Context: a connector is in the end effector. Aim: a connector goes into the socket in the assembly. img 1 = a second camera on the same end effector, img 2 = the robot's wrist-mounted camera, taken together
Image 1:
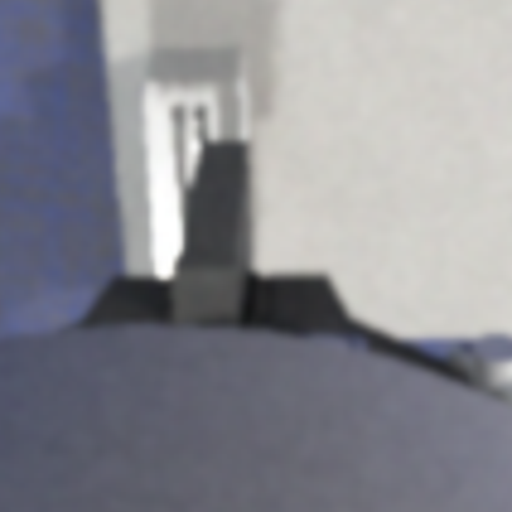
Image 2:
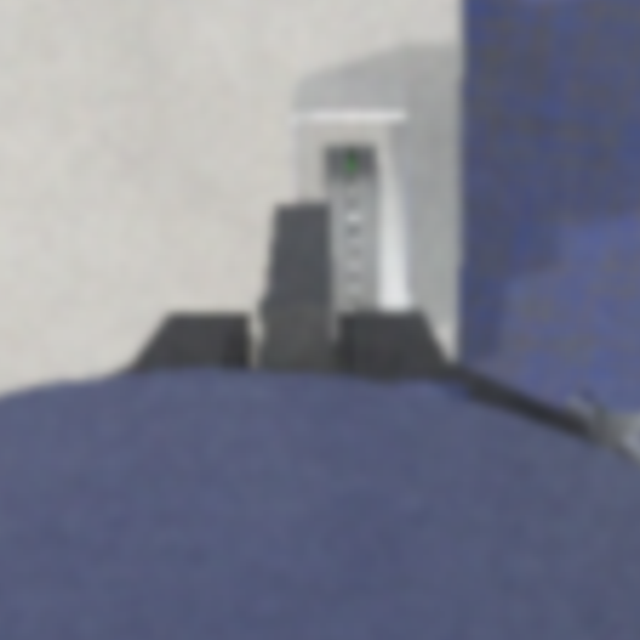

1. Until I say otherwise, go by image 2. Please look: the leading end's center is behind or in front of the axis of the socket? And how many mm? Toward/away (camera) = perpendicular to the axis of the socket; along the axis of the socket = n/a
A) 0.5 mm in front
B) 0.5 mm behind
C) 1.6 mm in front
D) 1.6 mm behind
D
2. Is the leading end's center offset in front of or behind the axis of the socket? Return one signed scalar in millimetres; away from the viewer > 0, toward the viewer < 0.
+1.6
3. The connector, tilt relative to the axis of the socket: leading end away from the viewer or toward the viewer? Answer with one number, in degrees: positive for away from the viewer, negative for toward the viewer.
+5
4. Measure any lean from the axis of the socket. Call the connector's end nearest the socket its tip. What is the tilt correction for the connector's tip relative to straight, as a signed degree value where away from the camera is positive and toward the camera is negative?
-5°
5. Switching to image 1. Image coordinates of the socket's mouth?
(199, 205)
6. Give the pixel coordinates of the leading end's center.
(230, 240)
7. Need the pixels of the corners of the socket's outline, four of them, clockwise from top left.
(169, 105), (216, 104), (226, 296), (183, 297)
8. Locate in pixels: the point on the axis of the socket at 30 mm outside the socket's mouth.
(179, 336)
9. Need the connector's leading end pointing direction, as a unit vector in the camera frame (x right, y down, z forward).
[0.04, -0.56, 0.83]
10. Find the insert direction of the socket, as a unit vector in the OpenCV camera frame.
[0.02, -0.49, 0.87]
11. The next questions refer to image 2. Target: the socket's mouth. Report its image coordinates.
(353, 259)
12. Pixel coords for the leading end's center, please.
(308, 324)
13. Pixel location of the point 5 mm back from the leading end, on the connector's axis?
(307, 346)
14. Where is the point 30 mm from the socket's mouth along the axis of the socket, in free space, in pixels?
(349, 418)
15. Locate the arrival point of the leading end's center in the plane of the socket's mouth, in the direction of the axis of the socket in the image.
(312, 270)
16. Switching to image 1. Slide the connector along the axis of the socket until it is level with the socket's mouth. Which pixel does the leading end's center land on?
(234, 196)
